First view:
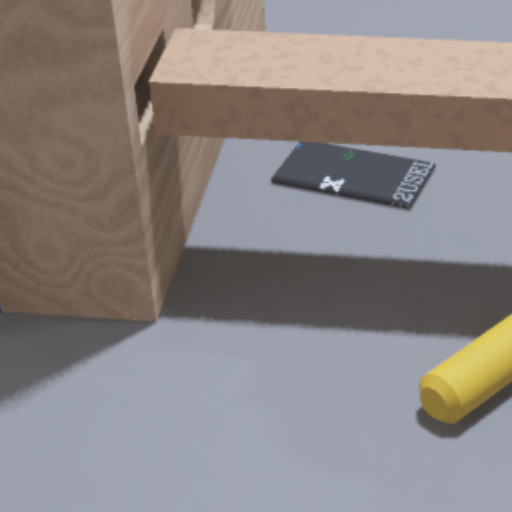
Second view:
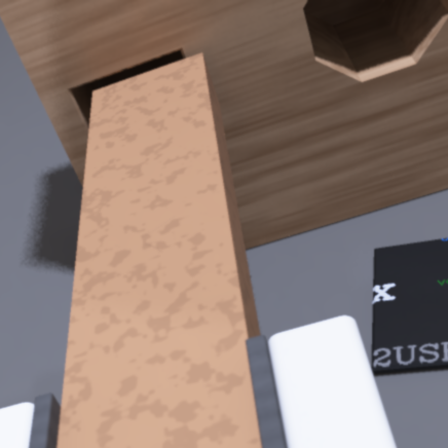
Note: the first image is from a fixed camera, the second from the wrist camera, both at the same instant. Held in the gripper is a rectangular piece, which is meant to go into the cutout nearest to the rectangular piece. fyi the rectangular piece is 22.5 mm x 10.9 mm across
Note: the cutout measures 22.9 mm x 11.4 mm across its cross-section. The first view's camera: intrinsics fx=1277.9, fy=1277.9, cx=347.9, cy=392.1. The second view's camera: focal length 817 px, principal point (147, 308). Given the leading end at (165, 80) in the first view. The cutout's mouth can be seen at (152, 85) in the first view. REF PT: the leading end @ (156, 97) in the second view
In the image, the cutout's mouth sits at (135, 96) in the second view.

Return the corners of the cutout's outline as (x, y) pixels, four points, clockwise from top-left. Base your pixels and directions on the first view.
(163, 30), (169, 84), (142, 142), (134, 87)

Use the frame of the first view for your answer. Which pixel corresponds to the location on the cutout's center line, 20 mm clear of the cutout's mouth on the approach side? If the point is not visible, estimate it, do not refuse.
(256, 90)

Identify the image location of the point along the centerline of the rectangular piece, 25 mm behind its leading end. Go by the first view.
(293, 86)

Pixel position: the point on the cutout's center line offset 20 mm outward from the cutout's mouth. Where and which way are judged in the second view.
(134, 144)

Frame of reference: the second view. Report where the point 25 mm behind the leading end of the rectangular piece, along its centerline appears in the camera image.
(159, 159)

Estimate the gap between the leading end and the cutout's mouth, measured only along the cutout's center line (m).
0.001 m

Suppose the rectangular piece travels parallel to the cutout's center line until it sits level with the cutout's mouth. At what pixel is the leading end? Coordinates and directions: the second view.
(156, 94)

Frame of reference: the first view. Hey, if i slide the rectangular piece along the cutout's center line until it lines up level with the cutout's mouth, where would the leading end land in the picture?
(158, 79)

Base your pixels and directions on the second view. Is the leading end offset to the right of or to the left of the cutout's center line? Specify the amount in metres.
right, 0.004 m

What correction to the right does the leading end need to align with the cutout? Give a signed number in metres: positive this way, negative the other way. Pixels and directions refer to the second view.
-0.004

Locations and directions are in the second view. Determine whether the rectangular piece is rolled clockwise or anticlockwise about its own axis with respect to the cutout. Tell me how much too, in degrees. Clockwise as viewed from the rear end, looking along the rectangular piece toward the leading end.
0°

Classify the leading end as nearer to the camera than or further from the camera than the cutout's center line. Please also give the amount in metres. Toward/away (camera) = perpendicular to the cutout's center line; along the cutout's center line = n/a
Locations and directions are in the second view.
0.000 m
